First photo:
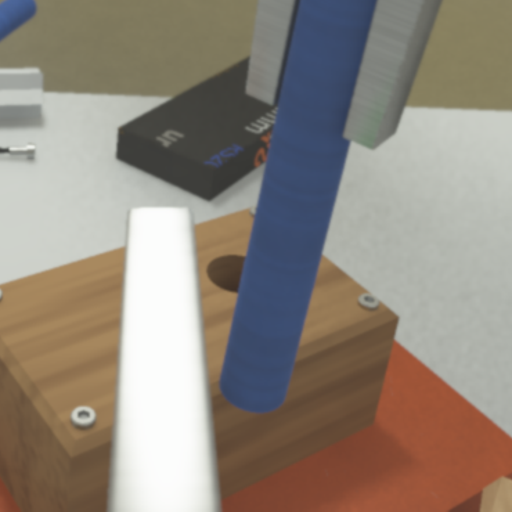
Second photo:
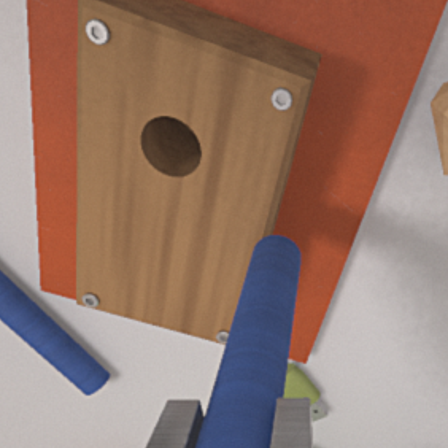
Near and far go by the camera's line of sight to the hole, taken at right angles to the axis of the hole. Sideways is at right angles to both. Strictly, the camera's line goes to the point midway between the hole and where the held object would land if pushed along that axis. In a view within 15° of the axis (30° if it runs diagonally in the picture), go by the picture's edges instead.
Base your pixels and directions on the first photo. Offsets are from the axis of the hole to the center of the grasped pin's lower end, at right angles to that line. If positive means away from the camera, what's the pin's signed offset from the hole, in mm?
-38 mm
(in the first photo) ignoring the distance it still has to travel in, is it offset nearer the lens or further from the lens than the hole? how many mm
nearer the lens, 38 mm
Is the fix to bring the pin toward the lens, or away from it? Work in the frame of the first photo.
Away from the lens, 38 mm.
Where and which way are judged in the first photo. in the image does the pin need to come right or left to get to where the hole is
left
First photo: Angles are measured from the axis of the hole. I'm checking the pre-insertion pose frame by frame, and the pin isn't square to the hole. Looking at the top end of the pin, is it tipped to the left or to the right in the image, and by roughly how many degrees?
To the right, about 3°
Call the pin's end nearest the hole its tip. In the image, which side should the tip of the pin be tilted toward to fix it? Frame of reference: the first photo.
Right
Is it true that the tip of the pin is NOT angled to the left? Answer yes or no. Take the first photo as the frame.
no
